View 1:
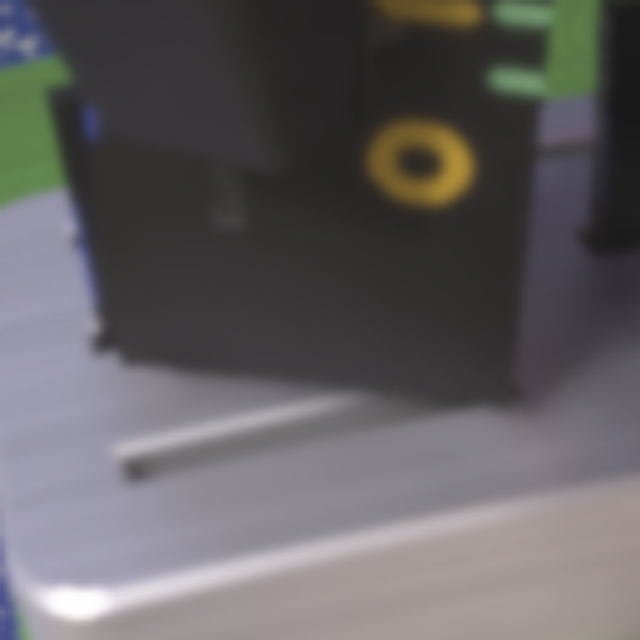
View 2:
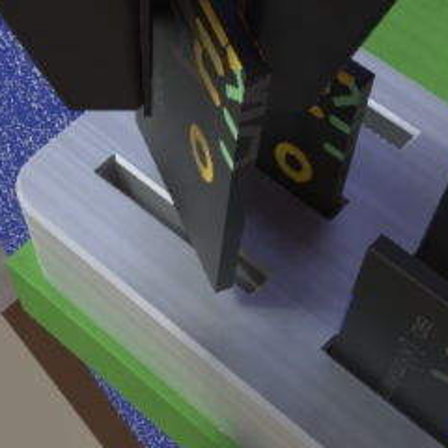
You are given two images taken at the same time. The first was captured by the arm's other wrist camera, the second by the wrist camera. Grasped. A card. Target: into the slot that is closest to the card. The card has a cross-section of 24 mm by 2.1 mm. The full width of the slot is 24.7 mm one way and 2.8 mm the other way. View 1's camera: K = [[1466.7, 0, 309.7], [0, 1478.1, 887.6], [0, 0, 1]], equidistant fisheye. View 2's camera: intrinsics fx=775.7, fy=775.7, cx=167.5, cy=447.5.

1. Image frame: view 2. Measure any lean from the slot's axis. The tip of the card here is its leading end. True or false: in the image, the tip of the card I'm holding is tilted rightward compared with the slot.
False

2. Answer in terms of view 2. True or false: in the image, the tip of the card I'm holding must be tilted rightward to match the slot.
True

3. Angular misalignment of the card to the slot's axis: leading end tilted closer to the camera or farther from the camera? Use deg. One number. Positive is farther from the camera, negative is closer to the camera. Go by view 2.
3

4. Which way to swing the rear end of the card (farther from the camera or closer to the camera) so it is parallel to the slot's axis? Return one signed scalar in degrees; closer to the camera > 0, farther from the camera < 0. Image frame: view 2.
-3

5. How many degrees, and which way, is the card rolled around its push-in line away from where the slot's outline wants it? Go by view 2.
25° clockwise.

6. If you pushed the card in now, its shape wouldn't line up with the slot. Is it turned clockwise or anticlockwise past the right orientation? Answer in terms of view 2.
It's turned clockwise past it.
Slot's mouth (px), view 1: (318, 420)
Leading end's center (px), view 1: (313, 376)
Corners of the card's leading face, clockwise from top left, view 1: (128, 347), (512, 391), (508, 413), (119, 368)
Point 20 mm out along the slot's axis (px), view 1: (288, 143)
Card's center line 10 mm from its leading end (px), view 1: (312, 241)
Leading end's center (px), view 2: (182, 202)
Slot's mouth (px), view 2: (181, 221)
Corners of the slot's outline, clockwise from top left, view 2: (98, 171), (115, 157), (268, 275), (252, 291)
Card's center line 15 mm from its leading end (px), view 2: (186, 110)
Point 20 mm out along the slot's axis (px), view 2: (177, 90)
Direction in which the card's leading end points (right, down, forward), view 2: [-0.01, 0.28, 0.96]
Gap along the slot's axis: 3 mm
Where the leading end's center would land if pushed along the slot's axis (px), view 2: (182, 220)
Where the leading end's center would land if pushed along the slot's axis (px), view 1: (318, 417)
